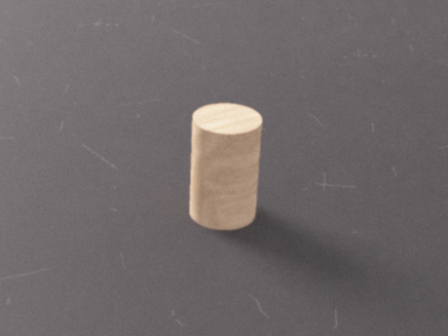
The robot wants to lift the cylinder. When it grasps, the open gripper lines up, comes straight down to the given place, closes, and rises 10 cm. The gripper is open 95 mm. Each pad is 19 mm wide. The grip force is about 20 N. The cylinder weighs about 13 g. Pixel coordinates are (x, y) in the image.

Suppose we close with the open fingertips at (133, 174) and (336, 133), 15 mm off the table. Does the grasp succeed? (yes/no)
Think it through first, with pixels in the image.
Way in: clear.
The fingers overlap it by 27 mm from their tips.
They only catch its edge, so the first finger pushes it aside.
Answer: no
